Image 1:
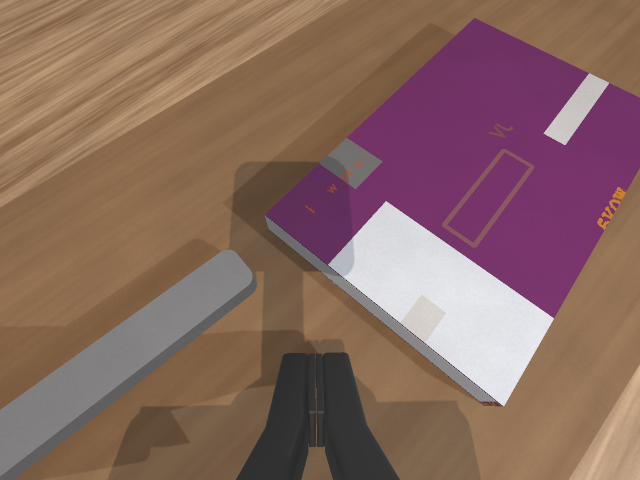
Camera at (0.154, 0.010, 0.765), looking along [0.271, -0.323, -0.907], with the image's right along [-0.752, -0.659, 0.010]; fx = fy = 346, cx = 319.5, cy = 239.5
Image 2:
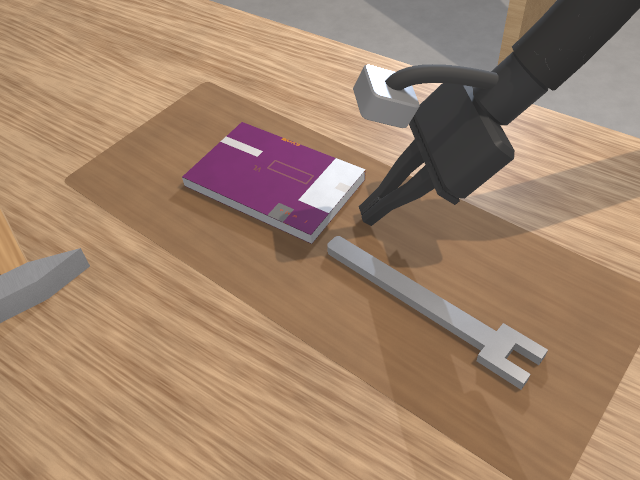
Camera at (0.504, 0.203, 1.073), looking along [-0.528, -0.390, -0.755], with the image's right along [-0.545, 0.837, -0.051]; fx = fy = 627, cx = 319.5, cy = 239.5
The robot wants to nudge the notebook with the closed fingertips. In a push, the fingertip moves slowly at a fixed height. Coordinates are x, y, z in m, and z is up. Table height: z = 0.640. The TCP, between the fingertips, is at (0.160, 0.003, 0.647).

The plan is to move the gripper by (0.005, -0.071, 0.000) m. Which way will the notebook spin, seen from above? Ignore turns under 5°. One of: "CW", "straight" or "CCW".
straight
